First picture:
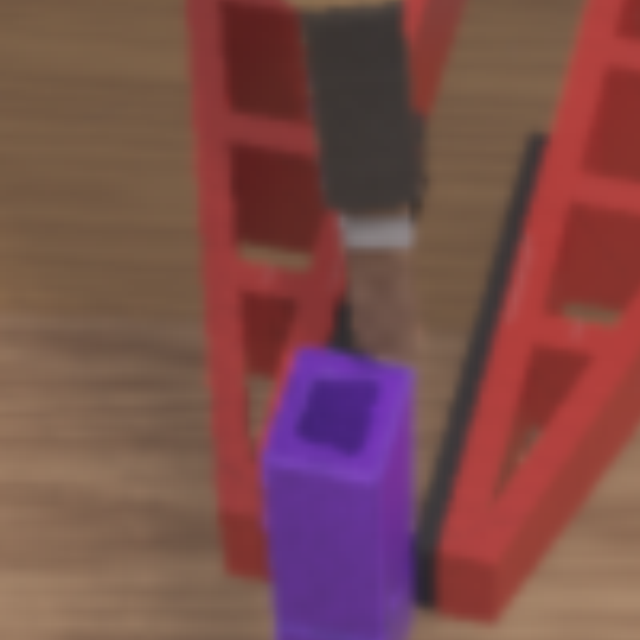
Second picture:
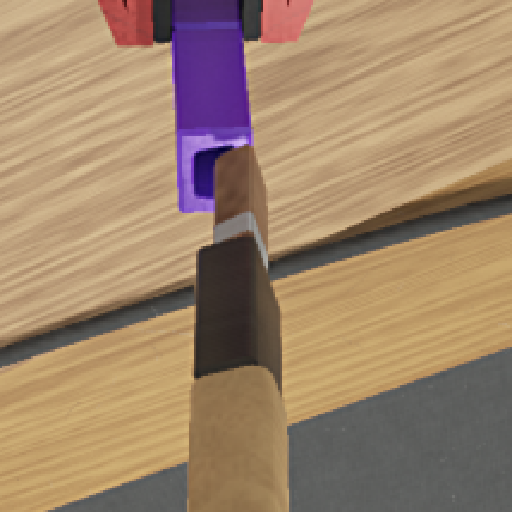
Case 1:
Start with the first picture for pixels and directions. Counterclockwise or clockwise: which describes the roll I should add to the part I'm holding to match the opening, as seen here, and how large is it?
Clockwise, 18°.
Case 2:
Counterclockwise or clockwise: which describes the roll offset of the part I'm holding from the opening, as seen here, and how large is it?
Counterclockwise, 18°.
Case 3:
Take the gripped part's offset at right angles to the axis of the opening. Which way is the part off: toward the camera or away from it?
Away from the camera, 2.4 mm.
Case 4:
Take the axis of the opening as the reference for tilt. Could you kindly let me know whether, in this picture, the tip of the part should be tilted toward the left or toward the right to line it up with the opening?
The tip should be tilted toward the left.
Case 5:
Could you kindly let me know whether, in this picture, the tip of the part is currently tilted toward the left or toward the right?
The tip is tilted toward the right.
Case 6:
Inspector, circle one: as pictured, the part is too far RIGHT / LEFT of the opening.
Right
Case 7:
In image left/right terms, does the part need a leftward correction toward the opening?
Yes
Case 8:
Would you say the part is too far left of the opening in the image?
No
